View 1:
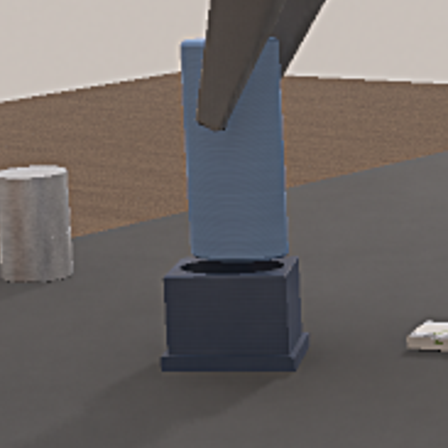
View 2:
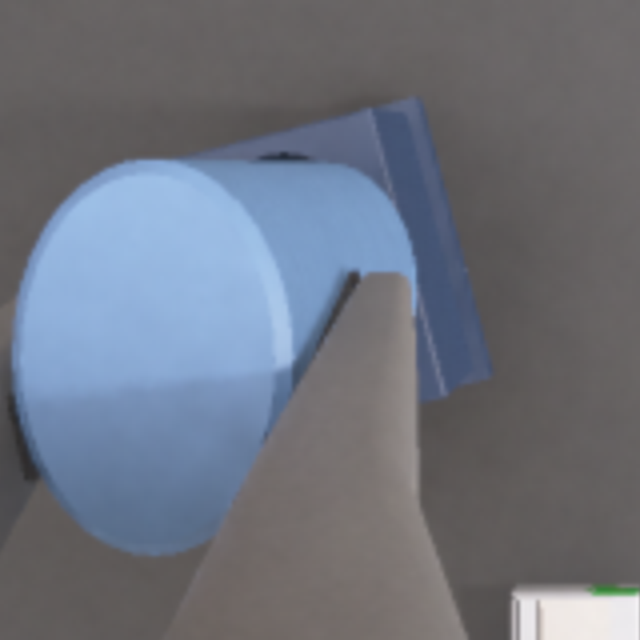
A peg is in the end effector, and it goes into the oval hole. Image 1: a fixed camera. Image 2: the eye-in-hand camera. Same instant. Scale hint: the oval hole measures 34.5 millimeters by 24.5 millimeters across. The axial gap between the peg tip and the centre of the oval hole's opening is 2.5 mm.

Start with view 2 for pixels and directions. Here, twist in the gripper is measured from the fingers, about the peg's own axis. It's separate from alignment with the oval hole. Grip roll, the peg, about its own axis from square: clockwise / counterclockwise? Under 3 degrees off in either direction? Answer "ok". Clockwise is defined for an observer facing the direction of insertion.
ok
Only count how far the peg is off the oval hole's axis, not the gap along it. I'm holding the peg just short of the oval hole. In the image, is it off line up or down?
down
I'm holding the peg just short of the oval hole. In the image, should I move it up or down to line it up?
up
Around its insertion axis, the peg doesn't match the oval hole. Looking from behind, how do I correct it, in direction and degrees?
Counter-clockwise by 14.1°
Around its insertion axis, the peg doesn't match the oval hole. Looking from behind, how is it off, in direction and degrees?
Clockwise by 14.1°
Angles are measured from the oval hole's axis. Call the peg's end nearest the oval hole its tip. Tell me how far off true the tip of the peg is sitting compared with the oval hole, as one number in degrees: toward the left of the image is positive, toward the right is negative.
1.5°
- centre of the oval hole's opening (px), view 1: [231, 266]
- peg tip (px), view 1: [239, 256]
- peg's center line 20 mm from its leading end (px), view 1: [236, 195]
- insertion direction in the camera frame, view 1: [0.06, 0.99, 0.13]
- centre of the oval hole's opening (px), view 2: [300, 280]
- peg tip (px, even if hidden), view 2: [328, 290]
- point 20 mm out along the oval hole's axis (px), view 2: [257, 295]
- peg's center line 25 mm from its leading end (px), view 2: [282, 308]
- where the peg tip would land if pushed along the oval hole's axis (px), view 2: [333, 288]
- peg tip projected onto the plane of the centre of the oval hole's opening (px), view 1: [240, 263]
